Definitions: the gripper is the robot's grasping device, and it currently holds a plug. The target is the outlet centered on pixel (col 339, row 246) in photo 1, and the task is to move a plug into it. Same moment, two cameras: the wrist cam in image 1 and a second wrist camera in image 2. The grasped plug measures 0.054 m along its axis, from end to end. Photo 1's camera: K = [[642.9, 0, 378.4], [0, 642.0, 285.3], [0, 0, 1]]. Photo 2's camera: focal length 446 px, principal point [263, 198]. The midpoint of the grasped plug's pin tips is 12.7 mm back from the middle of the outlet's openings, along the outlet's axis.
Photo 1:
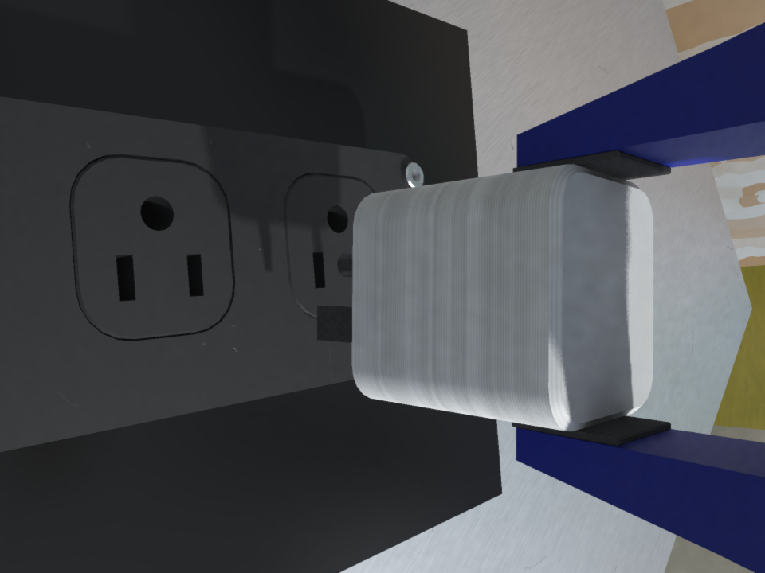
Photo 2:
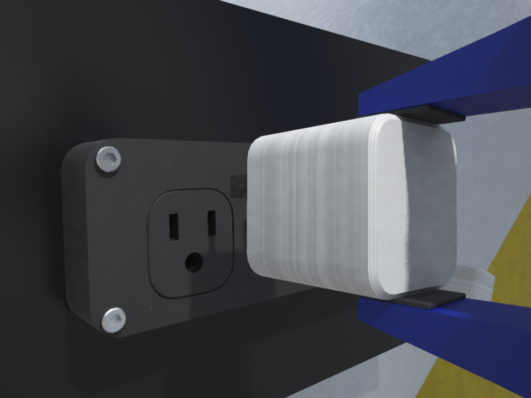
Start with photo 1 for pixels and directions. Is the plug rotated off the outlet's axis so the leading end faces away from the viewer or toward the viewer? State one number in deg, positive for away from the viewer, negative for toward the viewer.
0
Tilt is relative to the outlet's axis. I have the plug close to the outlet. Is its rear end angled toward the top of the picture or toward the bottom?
Bottom
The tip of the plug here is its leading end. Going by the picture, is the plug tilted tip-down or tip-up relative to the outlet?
tip-up
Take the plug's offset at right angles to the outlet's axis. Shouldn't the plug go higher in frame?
Yes
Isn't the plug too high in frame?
No
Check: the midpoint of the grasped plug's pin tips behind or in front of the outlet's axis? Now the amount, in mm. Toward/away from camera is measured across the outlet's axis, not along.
In front, 11.6 mm
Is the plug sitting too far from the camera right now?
No
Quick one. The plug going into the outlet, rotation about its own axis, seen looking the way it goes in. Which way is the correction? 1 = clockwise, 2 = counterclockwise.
2
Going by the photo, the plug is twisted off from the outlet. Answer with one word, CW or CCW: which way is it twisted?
CW
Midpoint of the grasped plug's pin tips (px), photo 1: [344, 295]
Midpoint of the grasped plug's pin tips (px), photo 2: [249, 205]
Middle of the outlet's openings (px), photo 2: [193, 242]
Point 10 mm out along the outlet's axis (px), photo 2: [212, 246]
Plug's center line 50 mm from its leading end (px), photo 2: [404, 206]
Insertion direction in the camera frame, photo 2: [-0.64, -0.04, 0.76]
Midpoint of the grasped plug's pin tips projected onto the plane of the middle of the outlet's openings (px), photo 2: [224, 203]
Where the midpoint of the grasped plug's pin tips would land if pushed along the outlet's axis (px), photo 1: [303, 298]
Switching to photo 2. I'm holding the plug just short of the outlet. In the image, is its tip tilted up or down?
Down
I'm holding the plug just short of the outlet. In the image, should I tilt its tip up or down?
Up
